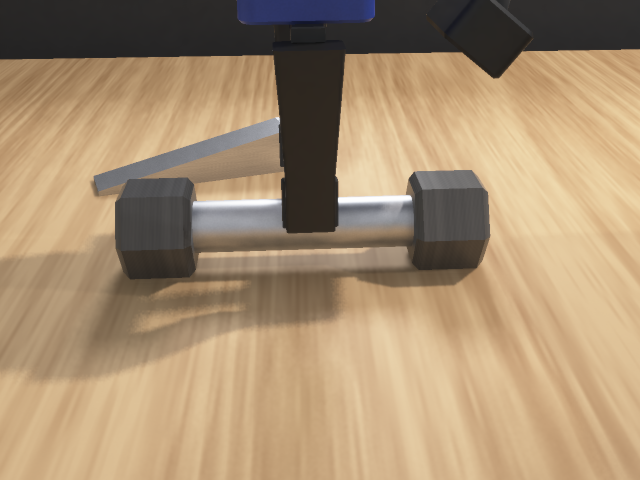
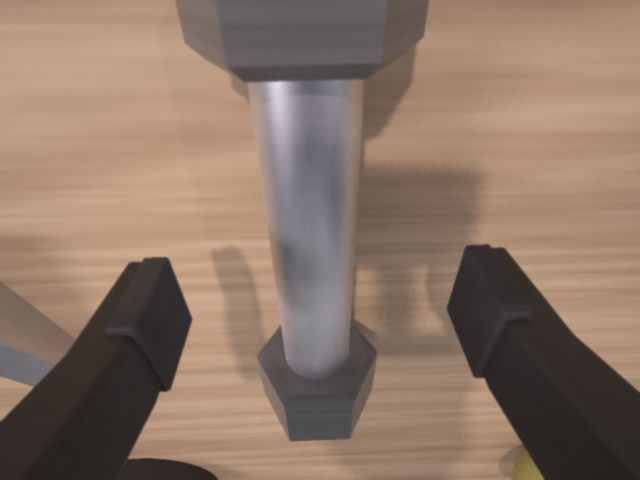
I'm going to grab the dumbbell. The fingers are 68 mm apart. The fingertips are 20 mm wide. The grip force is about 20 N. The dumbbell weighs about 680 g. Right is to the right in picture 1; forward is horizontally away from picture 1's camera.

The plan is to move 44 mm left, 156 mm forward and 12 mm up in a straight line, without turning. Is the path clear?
Yes.
